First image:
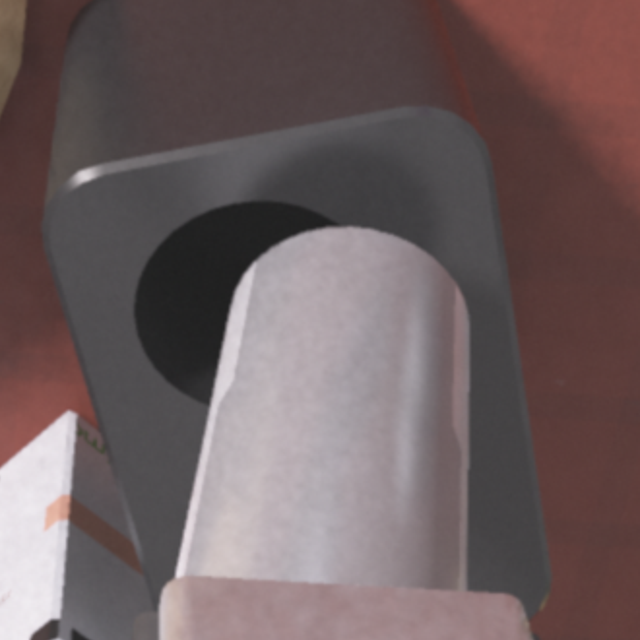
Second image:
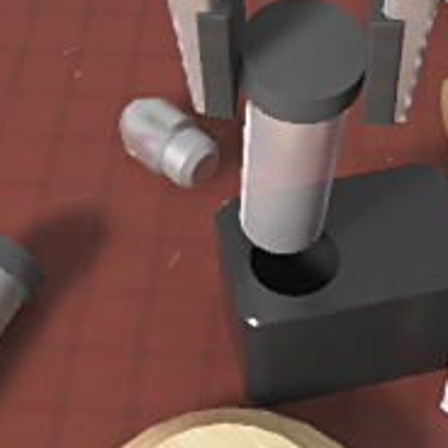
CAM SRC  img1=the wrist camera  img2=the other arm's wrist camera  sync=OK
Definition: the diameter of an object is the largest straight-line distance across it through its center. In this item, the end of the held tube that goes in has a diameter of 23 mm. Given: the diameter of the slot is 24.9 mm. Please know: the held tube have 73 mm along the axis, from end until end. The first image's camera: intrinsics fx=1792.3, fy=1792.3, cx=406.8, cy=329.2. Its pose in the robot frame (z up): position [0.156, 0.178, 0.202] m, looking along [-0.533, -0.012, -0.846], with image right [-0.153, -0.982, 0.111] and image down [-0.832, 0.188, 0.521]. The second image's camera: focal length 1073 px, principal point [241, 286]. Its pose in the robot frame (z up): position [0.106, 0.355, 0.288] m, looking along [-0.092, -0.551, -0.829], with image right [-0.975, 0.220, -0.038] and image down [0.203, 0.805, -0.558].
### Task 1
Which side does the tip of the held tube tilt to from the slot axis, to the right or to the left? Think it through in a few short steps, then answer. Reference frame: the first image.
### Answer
Tip at [350, 323]
30 mm back along its center line: [328, 530]
If it were straight, that would be at [381, 512]
The difference has a component of 54.5 px to the left
At about 12.13 px/mm, that's 54.5 / 12.13 = 4.5 mm
Its back end leans asin(4.5 / 30) = 9° that way, so its tip points to the right
Answer: right

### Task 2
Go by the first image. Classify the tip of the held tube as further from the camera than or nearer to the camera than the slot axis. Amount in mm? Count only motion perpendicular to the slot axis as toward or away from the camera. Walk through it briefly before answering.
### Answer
The first image: tip at [350, 323], slot at [259, 310]
The second image: tip at [282, 217], slot at [294, 258]
Let g be the gap along the axis, d the offset away from the first image's camera, and s the offset to the right in the first image
s ≈ 8.8 mm
In the first image it looks 1.9 mm out along the axis: 0.51 g + 0.86 d - 0.04 s = 1.9
In the second image it looks -3.5 mm across the axis (right is positive): 0.99 d - 0.17 s = -3.5
Solving: g = 7.8 mm, d = -2.0 mm
Answer: nearer, 2.0 mm

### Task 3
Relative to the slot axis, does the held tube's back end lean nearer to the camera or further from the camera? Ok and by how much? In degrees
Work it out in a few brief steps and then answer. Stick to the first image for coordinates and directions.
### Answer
Tip at [350, 323]
30 mm back along its center line: [328, 530]
If it were straight, that would be at [381, 512]
The difference has a component of 13.7 px further from the camera
At about 9.62 px/mm, that's 13.7 / 9.62 = 1.4 mm
Its back end leans asin(1.4 / 30) = 3° that way, so its tip points nearer to the camera
Answer: further, 3 deg
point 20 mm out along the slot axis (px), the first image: [268, 423]
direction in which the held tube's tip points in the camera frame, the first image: [0.04, -0.57, 0.82]
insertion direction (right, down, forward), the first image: [-0.11, -0.52, 0.85]
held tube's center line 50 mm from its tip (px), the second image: [295, 111]
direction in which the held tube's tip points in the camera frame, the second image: [-0.03, 0.43, 0.90]
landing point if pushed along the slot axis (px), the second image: [282, 234]
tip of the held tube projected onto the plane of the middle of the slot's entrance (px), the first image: [343, 283]

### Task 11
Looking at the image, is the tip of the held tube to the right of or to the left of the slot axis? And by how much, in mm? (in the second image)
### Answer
left, 3.4 mm

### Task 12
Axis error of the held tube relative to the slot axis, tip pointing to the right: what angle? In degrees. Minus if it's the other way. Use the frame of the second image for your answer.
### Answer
-4

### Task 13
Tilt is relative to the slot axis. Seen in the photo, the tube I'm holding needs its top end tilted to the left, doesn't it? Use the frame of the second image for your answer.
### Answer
Yes
